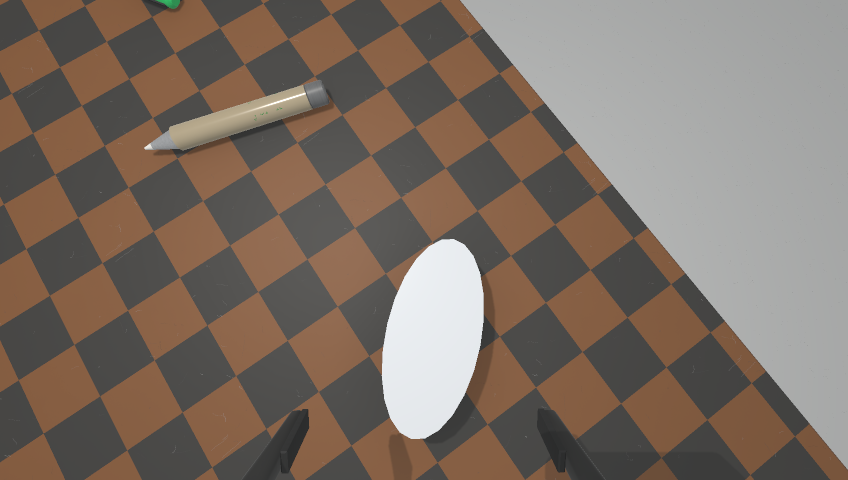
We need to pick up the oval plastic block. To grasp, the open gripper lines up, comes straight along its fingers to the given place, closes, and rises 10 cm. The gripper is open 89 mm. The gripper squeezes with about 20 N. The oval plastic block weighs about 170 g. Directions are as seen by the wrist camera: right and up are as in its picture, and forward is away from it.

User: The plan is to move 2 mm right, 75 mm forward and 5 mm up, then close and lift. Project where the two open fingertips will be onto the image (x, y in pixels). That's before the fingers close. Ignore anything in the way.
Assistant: (350, 349) and (501, 349)

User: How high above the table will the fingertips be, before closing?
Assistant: 38 mm

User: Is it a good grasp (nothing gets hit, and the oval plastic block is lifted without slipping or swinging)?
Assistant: No.
